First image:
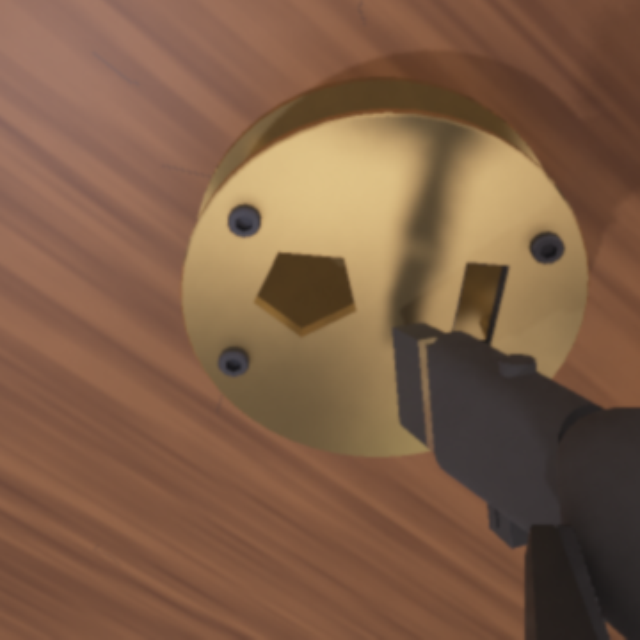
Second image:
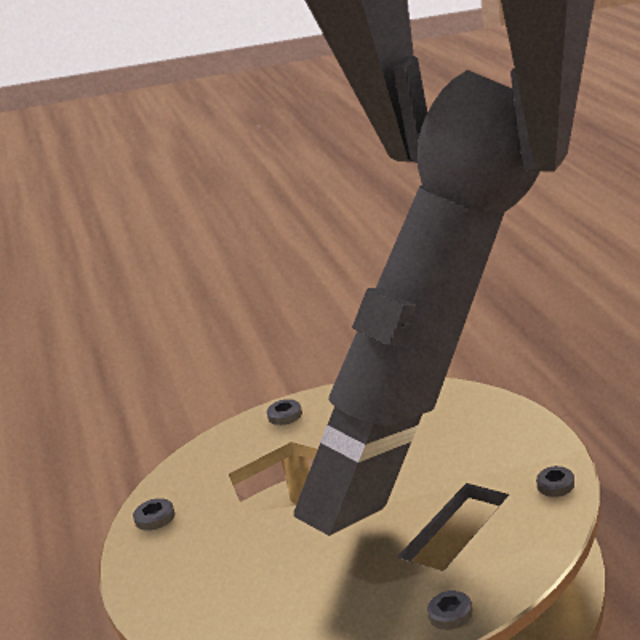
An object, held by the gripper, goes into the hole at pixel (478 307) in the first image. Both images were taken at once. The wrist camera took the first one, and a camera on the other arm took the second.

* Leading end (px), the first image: x=410, y=371
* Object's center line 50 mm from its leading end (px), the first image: x=571, y=475
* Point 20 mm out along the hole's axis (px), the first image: x=503, y=377
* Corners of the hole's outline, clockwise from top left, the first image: x=468, y=263, x=507, y=267, x=488, y=348, x=450, y=345
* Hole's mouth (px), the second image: x=455, y=524
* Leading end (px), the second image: x=340, y=513
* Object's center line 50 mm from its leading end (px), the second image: x=454, y=224
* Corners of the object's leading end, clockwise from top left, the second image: x=294, y=517, x=350, y=492, x=382, y=509, x=329, y=536
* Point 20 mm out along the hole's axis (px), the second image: x=441, y=424
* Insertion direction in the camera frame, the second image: [0.05, 0.88, 0.46]
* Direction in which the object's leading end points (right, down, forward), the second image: [-0.38, 0.91, 0.15]
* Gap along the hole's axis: 7.0 mm
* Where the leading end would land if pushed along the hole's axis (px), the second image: x=347, y=547
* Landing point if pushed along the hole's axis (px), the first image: x=405, y=348
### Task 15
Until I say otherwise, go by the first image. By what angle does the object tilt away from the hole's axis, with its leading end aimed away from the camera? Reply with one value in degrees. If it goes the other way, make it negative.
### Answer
+21
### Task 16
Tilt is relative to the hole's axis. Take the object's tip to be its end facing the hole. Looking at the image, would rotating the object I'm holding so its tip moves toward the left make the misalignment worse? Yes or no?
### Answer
Yes
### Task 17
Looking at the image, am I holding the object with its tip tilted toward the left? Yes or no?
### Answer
Yes
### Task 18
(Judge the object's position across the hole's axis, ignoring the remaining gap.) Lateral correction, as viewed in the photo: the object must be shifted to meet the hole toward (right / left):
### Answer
Right
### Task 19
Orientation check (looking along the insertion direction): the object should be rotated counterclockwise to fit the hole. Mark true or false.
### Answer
False
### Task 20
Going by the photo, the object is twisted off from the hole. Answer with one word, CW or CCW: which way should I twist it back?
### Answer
CW
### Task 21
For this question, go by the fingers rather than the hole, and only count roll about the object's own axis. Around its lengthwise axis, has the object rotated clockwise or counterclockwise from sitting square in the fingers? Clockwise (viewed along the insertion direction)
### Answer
Counterclockwise
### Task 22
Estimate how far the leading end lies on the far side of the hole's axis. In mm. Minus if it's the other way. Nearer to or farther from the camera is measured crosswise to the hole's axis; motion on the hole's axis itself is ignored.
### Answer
+6.0
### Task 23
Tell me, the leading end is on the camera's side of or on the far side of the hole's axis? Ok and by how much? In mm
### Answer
Far side, 6.0 mm
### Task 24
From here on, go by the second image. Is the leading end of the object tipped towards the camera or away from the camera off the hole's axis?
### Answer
Towards
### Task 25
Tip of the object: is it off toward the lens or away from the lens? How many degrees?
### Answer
Toward the lens, 11°
